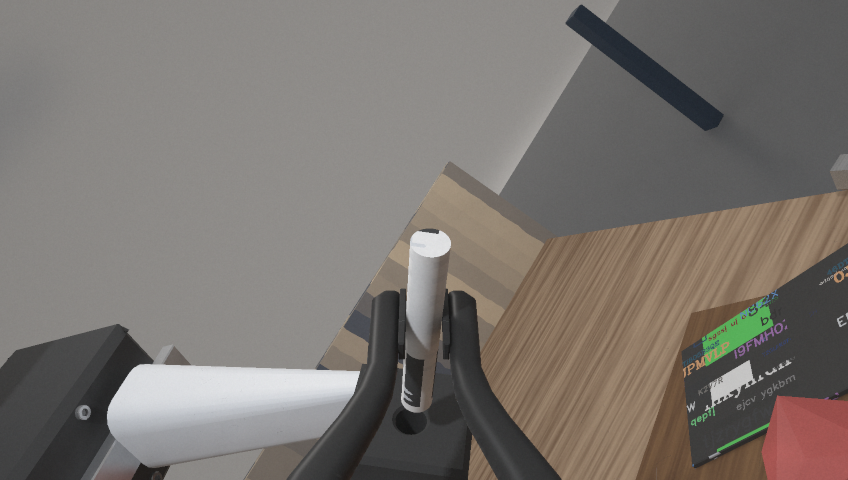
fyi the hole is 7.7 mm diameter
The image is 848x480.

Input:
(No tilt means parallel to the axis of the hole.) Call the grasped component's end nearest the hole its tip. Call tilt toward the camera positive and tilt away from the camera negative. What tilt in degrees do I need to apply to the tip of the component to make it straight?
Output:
+6°
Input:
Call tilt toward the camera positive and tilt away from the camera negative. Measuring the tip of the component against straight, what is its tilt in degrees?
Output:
-6°
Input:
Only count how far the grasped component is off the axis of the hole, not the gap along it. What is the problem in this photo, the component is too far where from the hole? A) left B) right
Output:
B
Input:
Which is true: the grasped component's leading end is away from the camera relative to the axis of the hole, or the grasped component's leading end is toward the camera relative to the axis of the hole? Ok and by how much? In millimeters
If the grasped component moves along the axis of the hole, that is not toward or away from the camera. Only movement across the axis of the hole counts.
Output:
toward, 3 mm
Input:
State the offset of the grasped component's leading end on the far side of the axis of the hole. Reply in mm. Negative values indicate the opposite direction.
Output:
-3
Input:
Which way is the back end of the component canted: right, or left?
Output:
It's canted right.
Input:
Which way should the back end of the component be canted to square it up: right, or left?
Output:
It should be canted left.
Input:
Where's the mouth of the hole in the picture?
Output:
(411, 419)
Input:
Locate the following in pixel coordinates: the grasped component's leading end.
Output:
(416, 398)
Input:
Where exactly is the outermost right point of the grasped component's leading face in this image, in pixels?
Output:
(432, 399)
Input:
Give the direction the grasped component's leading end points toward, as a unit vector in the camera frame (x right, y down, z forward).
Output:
[-0.06, 0.71, 0.70]
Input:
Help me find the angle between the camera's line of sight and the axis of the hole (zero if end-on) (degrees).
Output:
36°
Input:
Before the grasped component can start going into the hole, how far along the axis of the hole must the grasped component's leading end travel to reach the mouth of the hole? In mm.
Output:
12 mm
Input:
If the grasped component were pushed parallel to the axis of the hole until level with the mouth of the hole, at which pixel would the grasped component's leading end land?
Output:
(415, 430)
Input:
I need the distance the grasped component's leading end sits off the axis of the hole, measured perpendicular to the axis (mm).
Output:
3 mm
